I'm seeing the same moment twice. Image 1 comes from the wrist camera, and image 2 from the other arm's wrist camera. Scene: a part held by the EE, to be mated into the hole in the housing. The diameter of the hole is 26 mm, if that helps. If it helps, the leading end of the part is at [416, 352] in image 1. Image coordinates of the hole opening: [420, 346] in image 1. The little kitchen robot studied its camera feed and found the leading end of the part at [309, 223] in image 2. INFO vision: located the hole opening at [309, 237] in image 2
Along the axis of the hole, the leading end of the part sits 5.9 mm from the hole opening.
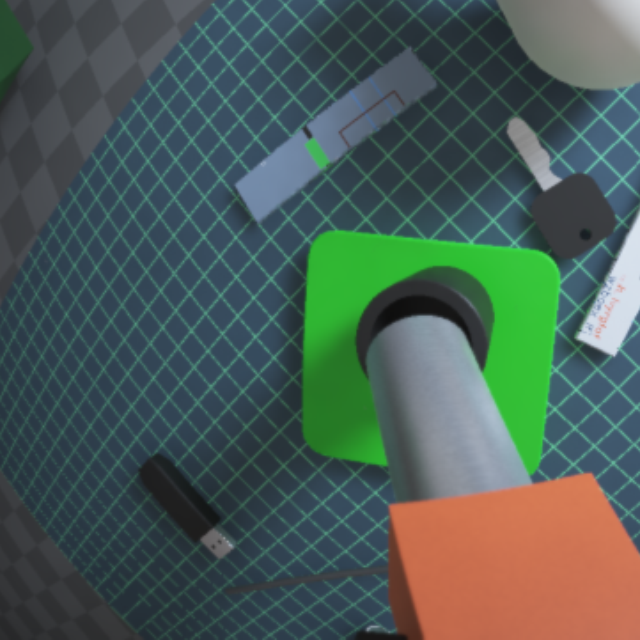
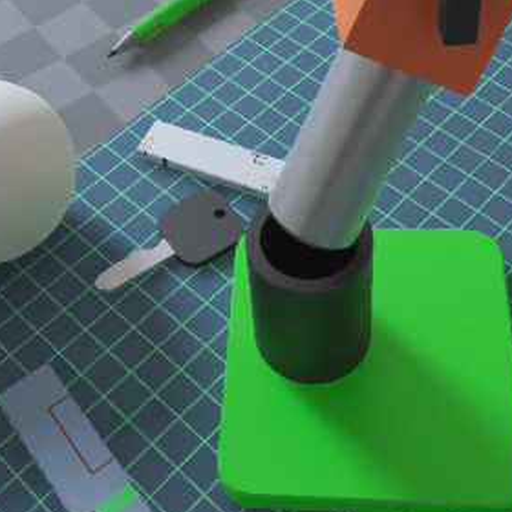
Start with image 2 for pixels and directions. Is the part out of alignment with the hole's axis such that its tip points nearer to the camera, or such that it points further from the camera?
Nearer
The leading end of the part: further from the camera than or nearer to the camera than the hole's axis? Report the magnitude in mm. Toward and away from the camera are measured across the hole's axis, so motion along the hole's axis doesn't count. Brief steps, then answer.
Image 2: tip at [309, 223], hole at [309, 237]
Image 1: tip at [416, 352], hole at [420, 346]
Let g be the gap along the axis, d the offset away from image 2's camera, and s the offset to the right in image 2
s ≈ 0.2 mm
In image 2 it looks 3.5 mm out along the axis: 0.59 g + 0.81 d = 3.5
In image 1 it looks 1.7 mm out along the axis: 0.28 g - 0.55 d + 0.79 s = 1.7
Solving: g = 5.8 mm, d = 0.1 mm
Answer: 0.1 mm further
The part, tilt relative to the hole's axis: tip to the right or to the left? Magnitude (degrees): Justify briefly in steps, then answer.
Tip at [309, 223]
50 mm back along its center line: [390, 59]
If it were straight, that would be at [304, 89]
The difference has a component of 90.7 px to the right
At about 4.24 px/mm, that's 90.7 / 4.24 = 21.4 mm
Its back end leans asin(21.4 / 50) = 25° that way, so its tip points to the left
Answer: 25 deg left
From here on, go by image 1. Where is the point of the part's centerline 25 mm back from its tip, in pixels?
[440, 428]
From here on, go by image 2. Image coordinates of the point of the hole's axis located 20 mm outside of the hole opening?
[307, 189]
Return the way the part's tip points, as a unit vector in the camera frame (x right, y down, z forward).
[-0.38, 0.87, 0.31]
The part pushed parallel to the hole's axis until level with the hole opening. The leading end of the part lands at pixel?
[309, 237]
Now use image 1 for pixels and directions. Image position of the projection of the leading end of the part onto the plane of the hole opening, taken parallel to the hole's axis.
[420, 347]
